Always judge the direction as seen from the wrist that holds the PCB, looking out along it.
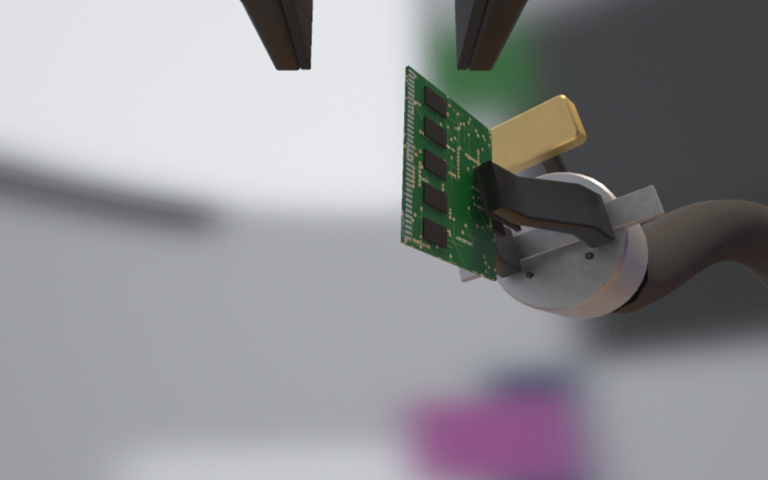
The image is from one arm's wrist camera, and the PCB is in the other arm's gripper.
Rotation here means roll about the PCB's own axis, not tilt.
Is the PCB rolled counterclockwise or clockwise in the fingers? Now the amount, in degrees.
counterclockwise, 10°

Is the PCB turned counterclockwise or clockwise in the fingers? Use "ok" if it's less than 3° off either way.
counterclockwise

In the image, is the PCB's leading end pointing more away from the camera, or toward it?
toward
